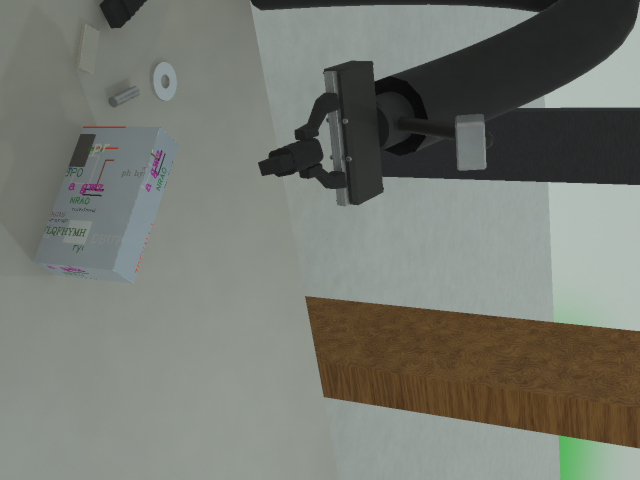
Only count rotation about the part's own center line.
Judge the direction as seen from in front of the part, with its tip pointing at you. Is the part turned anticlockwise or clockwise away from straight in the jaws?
anticlockwise
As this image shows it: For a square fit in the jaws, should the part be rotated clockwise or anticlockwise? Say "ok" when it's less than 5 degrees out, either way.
clockwise
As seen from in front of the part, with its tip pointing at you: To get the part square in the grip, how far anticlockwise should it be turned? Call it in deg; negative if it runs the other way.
-13
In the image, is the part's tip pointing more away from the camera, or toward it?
toward
